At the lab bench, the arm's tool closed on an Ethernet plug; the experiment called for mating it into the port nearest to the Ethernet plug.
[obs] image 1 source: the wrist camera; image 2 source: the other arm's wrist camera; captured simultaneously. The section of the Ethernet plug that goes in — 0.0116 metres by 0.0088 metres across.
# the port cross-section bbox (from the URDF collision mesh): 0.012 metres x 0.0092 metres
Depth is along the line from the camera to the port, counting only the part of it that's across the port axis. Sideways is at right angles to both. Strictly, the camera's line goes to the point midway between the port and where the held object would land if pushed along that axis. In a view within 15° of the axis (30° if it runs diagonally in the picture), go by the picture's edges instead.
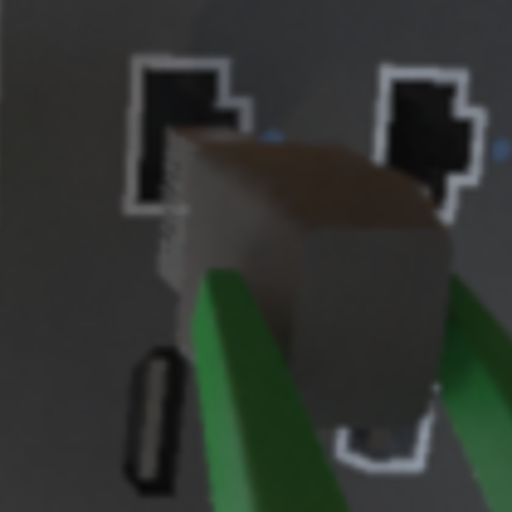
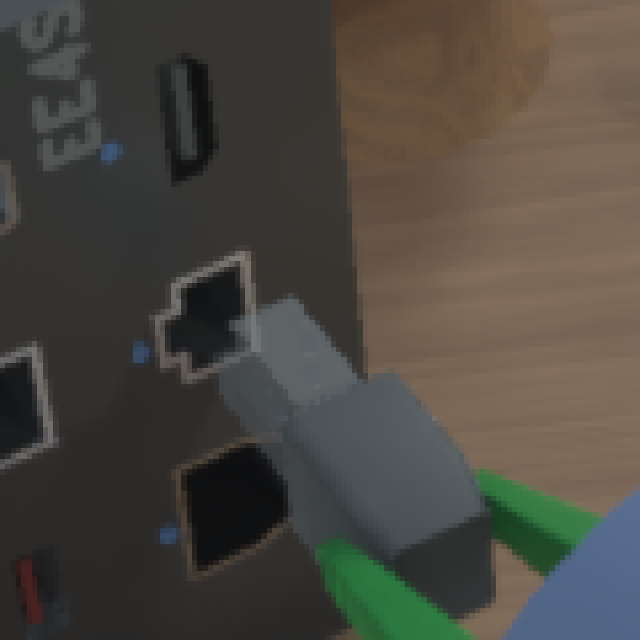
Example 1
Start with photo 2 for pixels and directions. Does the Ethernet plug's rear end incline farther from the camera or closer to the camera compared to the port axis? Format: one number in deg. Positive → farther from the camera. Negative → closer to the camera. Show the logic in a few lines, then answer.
If it were straight, the Ethernet plug would be seen about 49° from end-on
It's seen about 49° from end-on
Its rear end leans 49 - 49 = 0°
Final answer: 0
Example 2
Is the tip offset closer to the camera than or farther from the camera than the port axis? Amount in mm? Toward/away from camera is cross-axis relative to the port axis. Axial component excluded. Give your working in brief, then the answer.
Photo 2: tip at (266, 351), port at (215, 317)
Photo 1: tip at (202, 201), port at (177, 137)
Let g be the gap along the axis, d the offset away from photo 2's camera, and s the offset to the right in photo 2
s ≈ 1.8 mm
In photo 2 it looks 5.6 mm out along the axis: 0.75 g + 0.67 d = 5.6
In photo 1 it looks 4.4 mm out along the axis: 0.32 g - 0.76 d - 0.56 s = 4.4
Solving: g = 10.0 mm, d = -2.9 mm
Final answer: 2.9 mm closer
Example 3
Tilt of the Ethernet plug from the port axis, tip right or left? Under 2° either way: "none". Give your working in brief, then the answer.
Tip at (266, 351)
30 mm back along its center line: (423, 551)
If it were straight, that would be at (429, 548)
The difference has a component of 6.2 px left
At about 11.24 px/mm, that's 6.2 / 11.24 = 0.6 mm
Its rear end leans asin(0.6 / 30) = 1° that way, so its tip points right
Final answer: none
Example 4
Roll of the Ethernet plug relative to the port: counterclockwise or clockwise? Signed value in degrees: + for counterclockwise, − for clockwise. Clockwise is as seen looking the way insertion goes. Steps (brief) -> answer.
Across its tip, its midline runs from (226, 369) to (307, 333)
Matched to the port, that would run from (226, 369) to (307, 333)
So it's rolled about 0°
Final answer: 0
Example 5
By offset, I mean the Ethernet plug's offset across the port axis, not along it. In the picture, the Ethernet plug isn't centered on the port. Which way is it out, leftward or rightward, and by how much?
Rightward, 1.8 mm
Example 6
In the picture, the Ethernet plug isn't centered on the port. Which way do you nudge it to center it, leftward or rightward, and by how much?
Leftward, 1.8 mm
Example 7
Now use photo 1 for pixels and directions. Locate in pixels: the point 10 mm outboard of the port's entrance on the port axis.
(210, 159)
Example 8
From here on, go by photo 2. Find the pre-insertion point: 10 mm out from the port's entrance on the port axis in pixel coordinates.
(264, 377)
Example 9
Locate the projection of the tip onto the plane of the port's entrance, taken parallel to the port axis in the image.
(216, 290)
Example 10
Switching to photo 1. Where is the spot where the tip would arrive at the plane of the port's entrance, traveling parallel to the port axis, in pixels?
(169, 175)
